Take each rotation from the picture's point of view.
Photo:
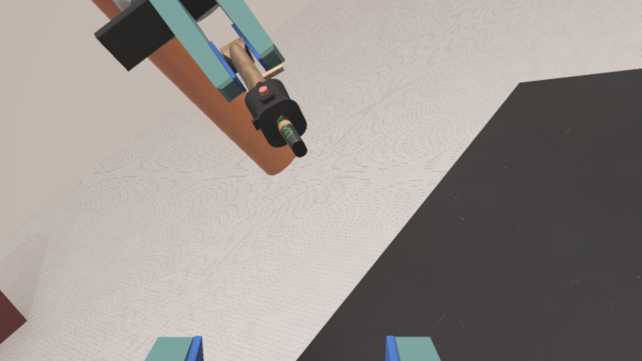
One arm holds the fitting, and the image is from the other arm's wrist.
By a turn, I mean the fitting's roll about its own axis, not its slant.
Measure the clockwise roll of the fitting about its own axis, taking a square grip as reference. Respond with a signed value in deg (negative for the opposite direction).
8

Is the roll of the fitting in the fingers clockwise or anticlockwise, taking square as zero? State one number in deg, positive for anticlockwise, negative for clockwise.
-8
